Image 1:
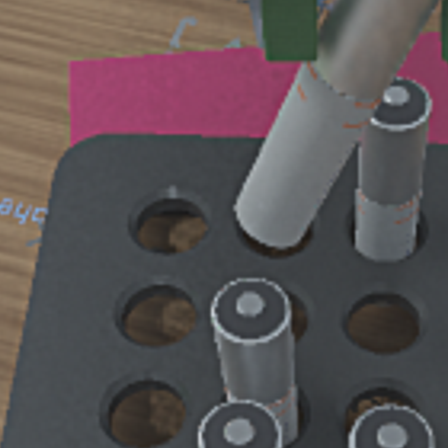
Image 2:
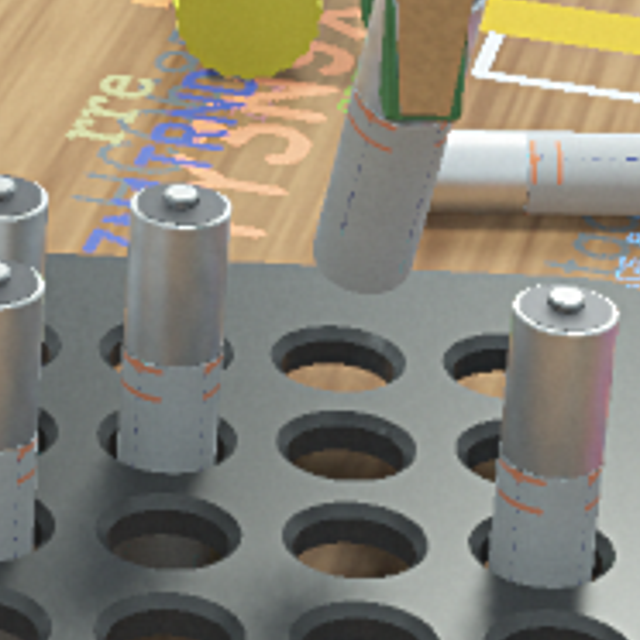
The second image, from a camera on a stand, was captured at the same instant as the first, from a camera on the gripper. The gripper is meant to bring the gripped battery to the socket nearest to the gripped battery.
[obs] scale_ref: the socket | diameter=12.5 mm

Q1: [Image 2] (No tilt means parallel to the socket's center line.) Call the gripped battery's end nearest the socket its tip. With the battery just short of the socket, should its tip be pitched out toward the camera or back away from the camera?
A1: Out toward the camera
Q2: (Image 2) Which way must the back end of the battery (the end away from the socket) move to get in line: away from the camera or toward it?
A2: Away from the camera
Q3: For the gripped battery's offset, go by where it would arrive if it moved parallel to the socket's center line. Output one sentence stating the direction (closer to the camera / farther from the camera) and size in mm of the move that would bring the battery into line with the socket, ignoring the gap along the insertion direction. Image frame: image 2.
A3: Move it 1.0 mm farther from the camera.
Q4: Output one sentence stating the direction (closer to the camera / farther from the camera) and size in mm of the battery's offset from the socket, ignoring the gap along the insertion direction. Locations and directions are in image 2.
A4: The battery is 1.0 mm closer to the camera.
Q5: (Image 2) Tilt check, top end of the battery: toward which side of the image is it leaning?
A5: Right
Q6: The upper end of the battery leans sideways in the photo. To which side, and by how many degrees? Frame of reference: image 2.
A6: Right, 7°
